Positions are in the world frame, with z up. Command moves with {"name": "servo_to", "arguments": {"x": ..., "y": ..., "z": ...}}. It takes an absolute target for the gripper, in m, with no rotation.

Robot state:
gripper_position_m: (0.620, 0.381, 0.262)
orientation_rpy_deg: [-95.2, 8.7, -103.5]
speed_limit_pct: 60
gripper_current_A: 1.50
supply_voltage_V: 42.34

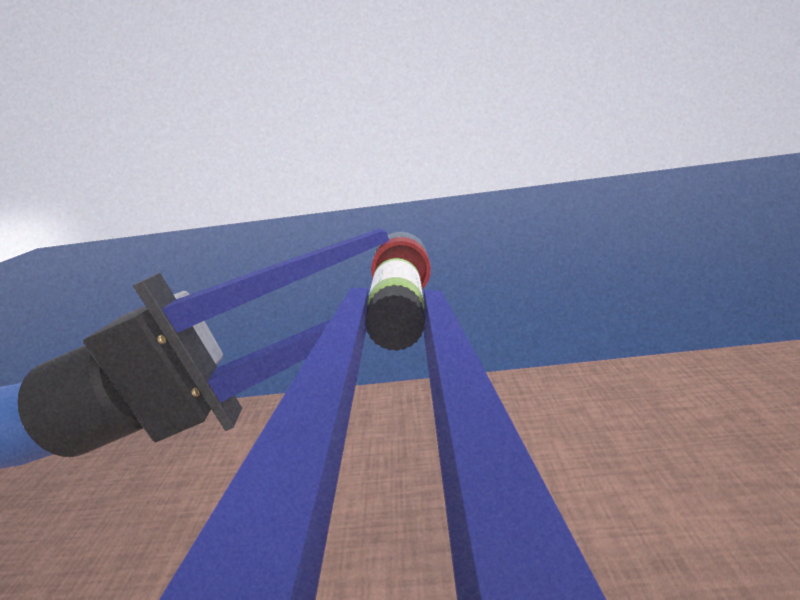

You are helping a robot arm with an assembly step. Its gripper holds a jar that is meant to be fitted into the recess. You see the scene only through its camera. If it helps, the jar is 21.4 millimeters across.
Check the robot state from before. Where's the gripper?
(0.620, 0.381, 0.262)
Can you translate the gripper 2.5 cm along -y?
{"name": "servo_to", "arguments": {"x": 0.620, "y": 0.356, "z": 0.262}}
